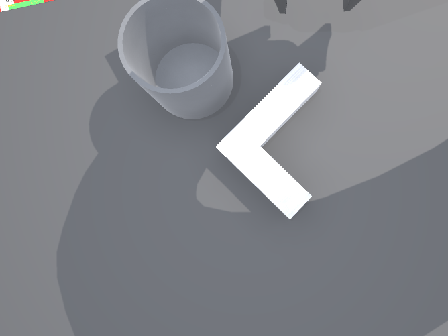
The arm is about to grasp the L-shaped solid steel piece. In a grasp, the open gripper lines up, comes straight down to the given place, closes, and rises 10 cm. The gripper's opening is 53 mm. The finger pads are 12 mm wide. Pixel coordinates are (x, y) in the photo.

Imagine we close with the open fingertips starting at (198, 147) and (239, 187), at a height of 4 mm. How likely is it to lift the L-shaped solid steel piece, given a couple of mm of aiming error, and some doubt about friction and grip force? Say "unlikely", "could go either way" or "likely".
unlikely
